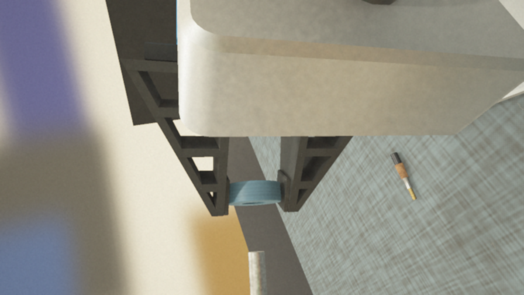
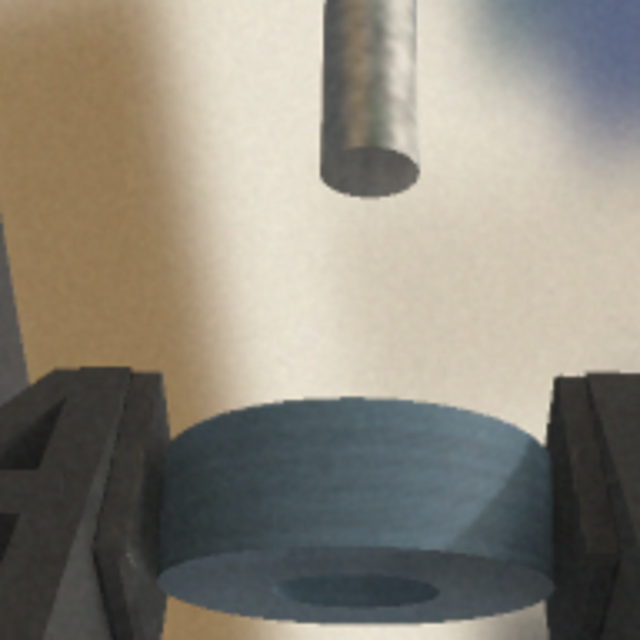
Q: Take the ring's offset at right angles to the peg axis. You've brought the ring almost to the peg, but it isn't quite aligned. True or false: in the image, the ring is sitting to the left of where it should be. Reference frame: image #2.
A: True
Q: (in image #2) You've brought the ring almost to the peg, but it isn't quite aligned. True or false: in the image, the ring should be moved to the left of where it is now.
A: False
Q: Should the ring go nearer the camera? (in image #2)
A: Yes
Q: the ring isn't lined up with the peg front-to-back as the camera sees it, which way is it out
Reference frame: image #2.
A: back, away from the camera
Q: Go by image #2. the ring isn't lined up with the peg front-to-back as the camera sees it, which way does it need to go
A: forward, toward the camera
